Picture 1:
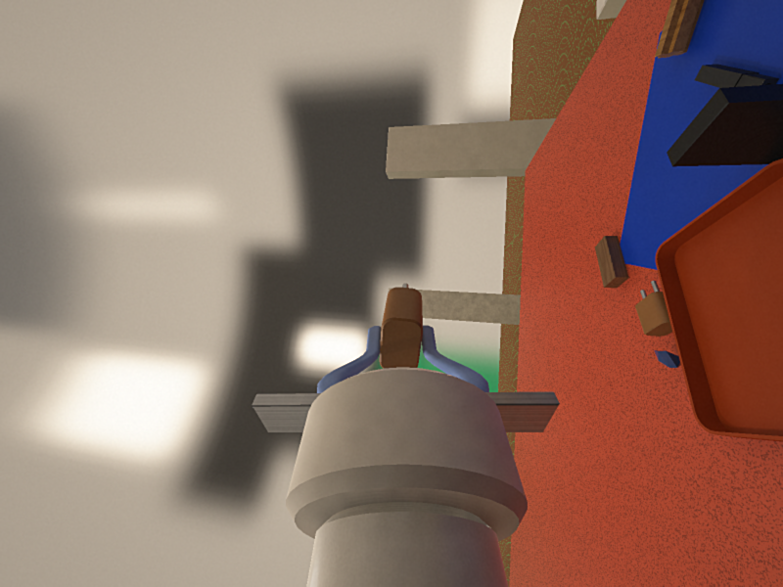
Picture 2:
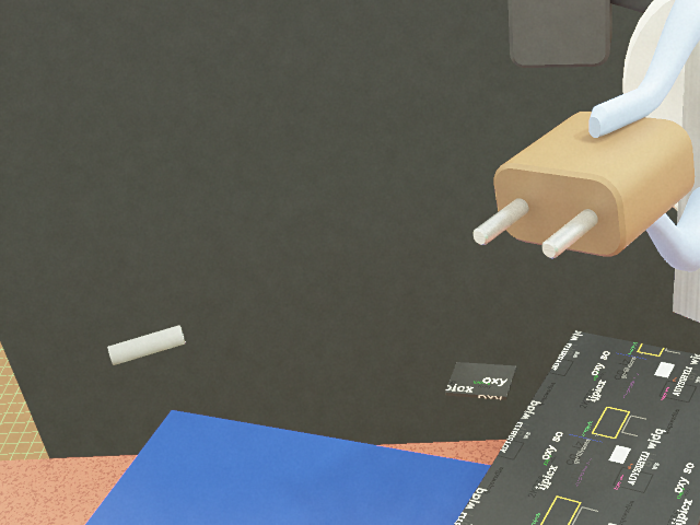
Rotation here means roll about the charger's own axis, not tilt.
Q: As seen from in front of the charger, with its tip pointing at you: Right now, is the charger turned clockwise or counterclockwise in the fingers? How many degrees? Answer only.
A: 5.5° counterclockwise
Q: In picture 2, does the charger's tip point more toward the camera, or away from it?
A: Toward
